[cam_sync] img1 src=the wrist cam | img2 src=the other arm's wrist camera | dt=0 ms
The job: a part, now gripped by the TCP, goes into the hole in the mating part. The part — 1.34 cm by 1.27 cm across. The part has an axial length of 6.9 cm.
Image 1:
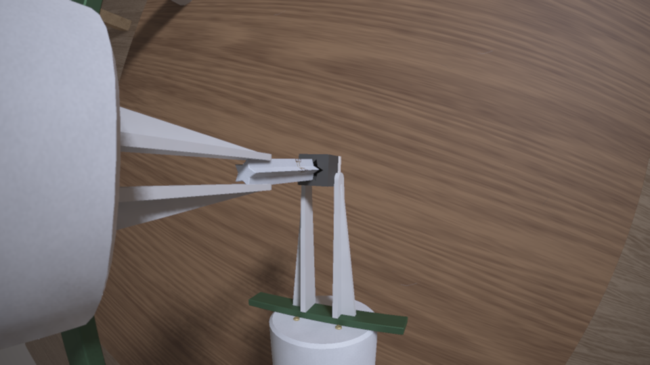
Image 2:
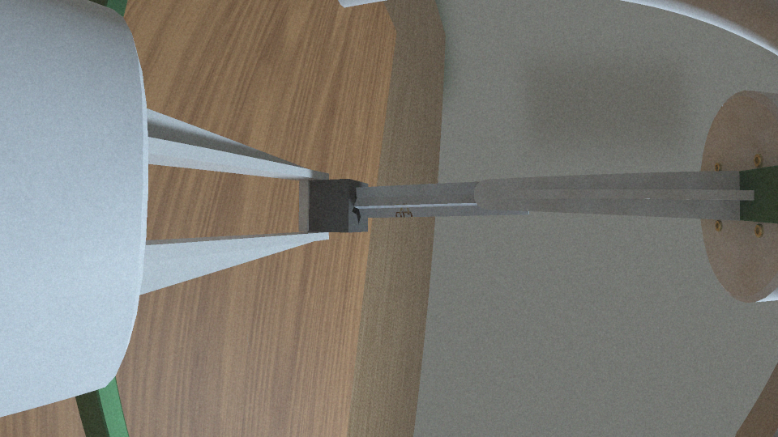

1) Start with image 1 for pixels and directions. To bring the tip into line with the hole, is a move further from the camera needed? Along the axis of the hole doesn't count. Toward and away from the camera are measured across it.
no
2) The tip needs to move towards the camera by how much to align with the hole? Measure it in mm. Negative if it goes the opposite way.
2.2
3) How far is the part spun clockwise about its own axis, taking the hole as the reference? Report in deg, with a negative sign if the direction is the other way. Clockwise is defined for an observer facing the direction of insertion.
-3
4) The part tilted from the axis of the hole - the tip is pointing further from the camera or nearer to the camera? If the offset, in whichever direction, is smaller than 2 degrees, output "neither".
neither
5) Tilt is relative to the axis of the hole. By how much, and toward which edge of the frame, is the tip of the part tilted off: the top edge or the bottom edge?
3° toward the top edge
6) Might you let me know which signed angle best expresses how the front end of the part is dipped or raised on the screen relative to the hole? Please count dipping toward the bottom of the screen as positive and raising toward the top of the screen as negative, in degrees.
-3°
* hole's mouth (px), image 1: [312, 169]
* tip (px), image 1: [309, 169]
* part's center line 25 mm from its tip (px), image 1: [290, 170]
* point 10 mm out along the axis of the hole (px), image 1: [306, 169]
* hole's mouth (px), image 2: [358, 206]
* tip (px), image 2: [360, 201]
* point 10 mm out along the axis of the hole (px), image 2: [381, 206]
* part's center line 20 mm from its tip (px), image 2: [404, 199]
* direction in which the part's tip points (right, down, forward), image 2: [-0.93, 0.02, 0.37]
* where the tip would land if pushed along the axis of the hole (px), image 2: [359, 201]
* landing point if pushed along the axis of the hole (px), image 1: [309, 169]
